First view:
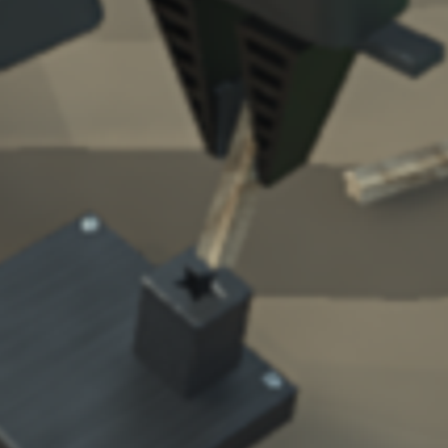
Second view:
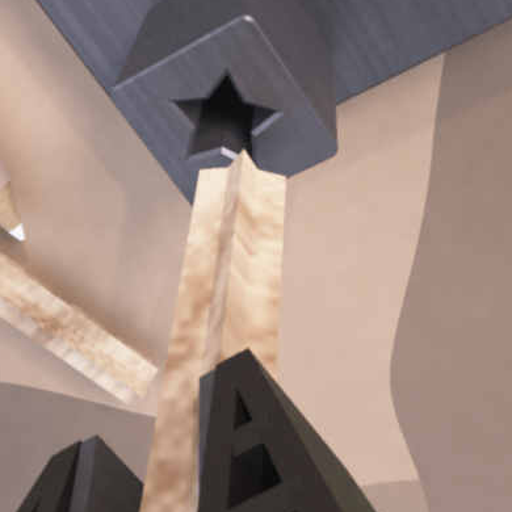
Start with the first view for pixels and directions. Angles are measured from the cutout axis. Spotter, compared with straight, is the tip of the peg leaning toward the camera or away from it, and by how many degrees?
Toward the camera, 3°

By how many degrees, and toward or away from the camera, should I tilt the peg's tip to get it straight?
3 degrees, away from the camera.

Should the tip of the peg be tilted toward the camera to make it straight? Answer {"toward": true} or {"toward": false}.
{"toward": false}

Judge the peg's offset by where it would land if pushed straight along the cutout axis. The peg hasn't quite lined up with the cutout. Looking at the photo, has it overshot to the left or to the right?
It has overshot to the right.

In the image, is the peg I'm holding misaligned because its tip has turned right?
No

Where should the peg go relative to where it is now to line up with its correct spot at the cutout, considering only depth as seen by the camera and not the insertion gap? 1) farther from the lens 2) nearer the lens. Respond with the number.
2

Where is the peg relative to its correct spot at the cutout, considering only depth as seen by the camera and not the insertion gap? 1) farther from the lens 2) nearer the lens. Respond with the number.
1

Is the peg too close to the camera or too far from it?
Too far
